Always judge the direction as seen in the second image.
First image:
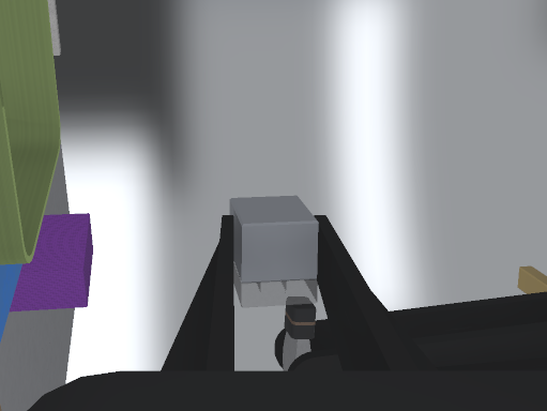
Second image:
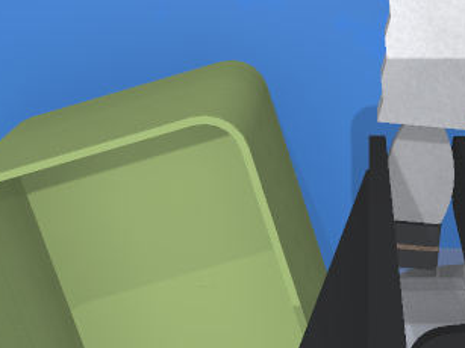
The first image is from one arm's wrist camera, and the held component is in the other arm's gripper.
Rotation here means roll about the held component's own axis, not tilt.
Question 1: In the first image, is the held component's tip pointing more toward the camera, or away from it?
Toward

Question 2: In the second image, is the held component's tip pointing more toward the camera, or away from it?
Away
